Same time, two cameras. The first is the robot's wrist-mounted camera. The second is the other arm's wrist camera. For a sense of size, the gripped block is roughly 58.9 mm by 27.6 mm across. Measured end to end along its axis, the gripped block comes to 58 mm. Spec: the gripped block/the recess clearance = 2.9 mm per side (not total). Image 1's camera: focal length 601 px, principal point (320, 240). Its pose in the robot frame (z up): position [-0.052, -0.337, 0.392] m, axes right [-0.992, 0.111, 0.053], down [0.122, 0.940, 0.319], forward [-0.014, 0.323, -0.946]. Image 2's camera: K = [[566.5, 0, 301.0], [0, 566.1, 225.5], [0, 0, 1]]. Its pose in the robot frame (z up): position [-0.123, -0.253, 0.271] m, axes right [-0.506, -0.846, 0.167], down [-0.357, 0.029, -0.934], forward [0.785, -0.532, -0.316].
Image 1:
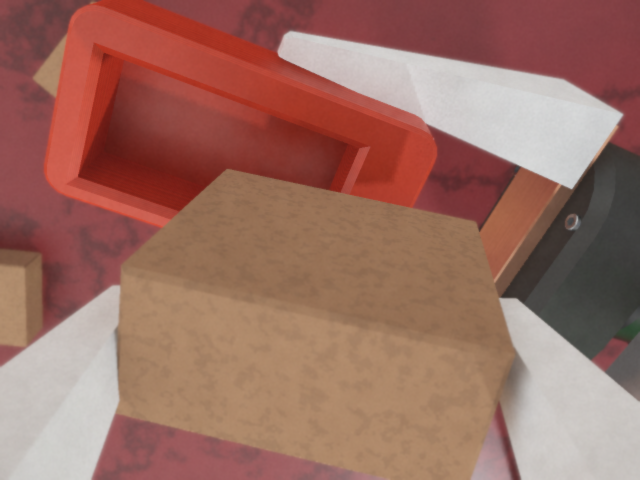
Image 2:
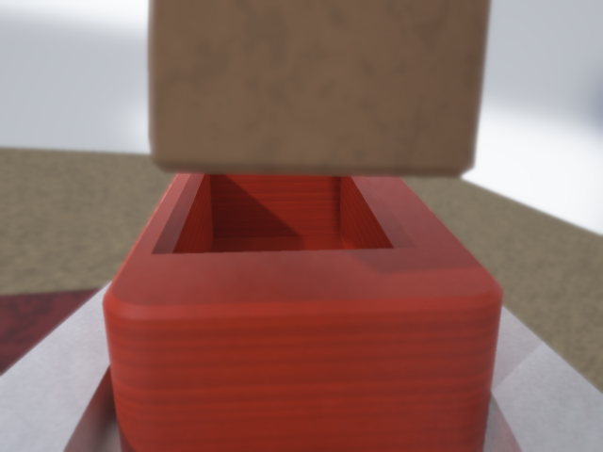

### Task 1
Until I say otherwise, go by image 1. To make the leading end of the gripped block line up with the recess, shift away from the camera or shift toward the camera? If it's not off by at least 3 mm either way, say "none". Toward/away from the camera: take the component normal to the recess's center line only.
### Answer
toward

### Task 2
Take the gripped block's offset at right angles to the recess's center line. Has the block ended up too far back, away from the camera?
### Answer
Yes

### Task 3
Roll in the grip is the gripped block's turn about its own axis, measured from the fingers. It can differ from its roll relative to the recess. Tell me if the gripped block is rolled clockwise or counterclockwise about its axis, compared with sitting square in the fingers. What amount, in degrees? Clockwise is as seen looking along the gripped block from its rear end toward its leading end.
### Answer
clockwise, 8.1°

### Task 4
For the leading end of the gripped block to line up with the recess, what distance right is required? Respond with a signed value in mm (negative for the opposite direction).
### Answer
-33.6

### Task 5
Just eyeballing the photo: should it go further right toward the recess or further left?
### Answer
It should go further left.

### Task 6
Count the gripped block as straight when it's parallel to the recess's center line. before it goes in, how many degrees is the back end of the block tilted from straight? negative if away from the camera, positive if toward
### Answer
+4.4°

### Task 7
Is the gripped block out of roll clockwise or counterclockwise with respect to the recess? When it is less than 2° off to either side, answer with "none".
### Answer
counterclockwise

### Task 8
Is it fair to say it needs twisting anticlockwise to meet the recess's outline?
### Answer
No
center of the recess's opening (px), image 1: (215, 165)
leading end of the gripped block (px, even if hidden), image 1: (339, 247)
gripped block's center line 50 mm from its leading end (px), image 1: (306, 360)
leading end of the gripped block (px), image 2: (258, 155)
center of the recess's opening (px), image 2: (279, 187)
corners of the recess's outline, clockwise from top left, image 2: (208, 154), (341, 152), (399, 243), (167, 248)
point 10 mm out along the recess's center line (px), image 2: (278, 136)
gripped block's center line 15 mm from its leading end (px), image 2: (261, 36)
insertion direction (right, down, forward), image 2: [0.00, 0.95, 0.33]
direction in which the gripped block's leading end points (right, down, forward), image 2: [-0.04, 0.98, 0.17]
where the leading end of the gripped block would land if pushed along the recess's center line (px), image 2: (260, 252)
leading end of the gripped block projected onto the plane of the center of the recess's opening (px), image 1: (338, 222)

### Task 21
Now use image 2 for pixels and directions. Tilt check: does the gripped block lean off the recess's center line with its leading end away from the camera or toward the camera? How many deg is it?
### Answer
toward, 8.9°

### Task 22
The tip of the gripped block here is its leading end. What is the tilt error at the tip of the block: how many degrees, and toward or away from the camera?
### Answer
8.9° toward the camera
